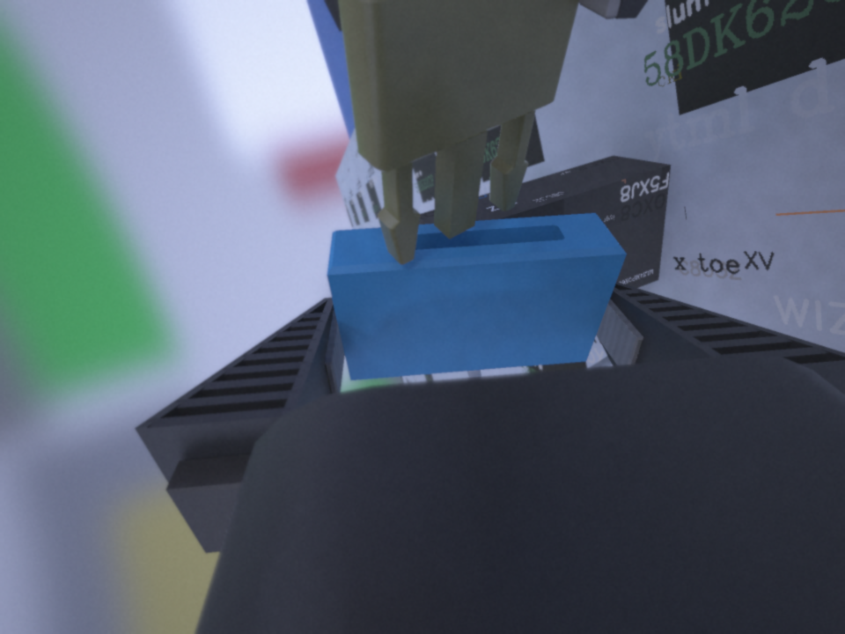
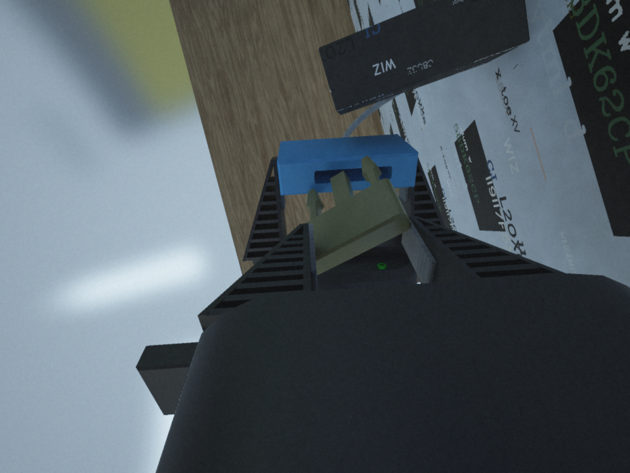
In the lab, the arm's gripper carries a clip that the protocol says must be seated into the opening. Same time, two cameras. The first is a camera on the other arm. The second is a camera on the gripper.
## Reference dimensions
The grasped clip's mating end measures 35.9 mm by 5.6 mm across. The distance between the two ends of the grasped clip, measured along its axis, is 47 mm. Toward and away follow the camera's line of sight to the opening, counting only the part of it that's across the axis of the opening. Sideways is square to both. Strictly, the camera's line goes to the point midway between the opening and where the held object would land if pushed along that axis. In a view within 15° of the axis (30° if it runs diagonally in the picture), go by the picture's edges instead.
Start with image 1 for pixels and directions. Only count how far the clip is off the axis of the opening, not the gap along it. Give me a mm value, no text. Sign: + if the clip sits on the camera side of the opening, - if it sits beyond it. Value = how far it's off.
1

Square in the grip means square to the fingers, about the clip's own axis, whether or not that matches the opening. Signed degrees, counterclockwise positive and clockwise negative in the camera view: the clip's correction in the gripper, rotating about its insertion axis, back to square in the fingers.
-31°

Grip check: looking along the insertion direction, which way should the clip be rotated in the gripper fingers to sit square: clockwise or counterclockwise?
Clockwise

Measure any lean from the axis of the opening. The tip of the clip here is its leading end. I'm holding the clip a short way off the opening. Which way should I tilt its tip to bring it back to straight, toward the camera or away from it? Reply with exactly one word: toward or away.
toward

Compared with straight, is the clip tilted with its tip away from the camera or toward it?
It's tilted with its tip away from the camera.

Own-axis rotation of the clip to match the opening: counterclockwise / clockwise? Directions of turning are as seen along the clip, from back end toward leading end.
Clockwise

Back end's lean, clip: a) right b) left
a

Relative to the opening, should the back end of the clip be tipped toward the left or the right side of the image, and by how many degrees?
Toward the left side, 3 degrees

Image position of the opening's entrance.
(483, 237)

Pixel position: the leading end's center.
(454, 227)

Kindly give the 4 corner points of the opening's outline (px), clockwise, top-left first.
(402, 235), (557, 224), (566, 239), (403, 250)

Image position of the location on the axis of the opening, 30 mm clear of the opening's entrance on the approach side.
(495, 94)

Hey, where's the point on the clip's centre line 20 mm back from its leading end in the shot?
(461, 144)

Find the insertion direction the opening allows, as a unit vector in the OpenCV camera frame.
[0.02, 0.73, 0.69]

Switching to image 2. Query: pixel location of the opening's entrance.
(353, 175)

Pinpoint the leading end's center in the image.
(339, 178)

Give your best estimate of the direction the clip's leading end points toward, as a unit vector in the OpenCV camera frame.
[-0.07, -0.65, 0.75]

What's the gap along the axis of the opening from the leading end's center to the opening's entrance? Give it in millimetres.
3 mm

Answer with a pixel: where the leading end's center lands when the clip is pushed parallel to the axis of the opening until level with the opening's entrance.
(338, 176)

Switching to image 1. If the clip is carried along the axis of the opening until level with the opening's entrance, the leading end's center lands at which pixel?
(453, 239)
